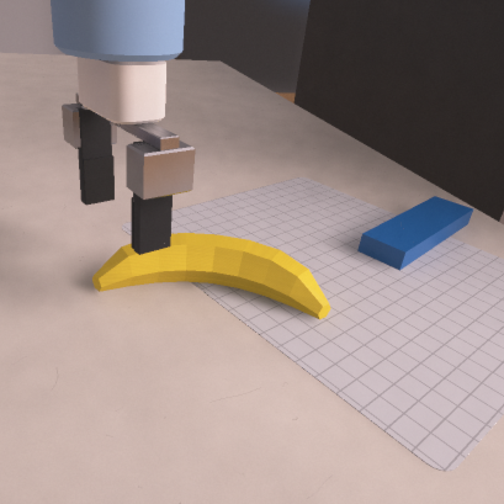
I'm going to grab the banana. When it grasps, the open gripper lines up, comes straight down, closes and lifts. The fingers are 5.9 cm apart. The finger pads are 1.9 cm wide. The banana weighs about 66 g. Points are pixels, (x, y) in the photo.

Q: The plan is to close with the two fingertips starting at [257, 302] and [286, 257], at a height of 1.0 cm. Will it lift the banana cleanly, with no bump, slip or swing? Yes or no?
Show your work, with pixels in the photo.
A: Way in: clear.
The fingers overlap it by 1.7 cm from their tips.
Width at the pads: 3.0 cm
Once gripped, the pads press on it head-on.
Weight: about 66 g
Center of mass: [213, 265], 3.7 cm horizontally from the middle of where it's gripped
The pads can hold that.
Answer: Yes
